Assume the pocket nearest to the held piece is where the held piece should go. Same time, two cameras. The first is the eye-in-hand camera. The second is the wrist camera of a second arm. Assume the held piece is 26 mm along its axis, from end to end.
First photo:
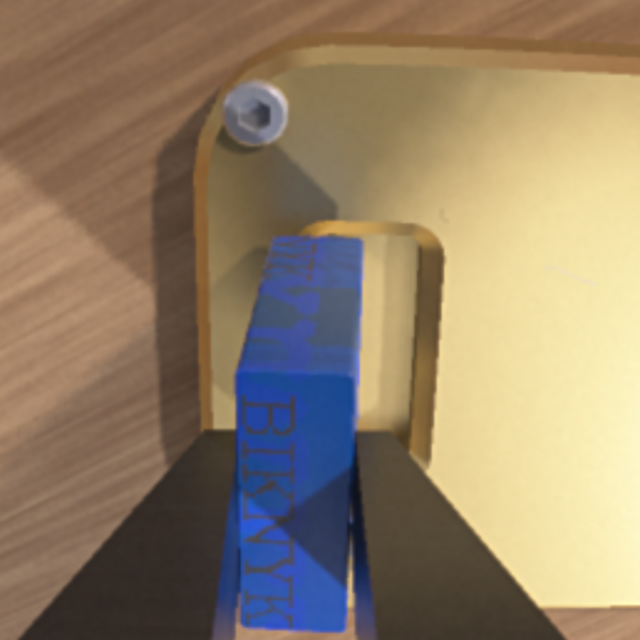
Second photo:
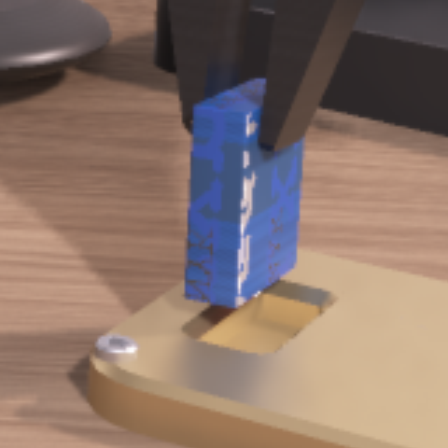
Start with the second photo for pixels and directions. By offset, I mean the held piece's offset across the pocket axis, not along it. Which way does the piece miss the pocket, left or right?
left
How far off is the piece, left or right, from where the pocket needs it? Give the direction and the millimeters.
3.1 mm left
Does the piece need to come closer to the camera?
Yes.
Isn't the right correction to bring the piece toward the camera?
Yes
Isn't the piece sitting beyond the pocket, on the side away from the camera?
Yes
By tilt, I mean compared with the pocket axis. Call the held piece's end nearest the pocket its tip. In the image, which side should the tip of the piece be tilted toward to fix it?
Left
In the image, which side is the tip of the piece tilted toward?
Right
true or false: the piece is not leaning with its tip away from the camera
true
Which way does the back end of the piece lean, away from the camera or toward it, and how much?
Away from the camera, 2 degrees.
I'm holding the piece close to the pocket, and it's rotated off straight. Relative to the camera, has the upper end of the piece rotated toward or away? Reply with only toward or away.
away
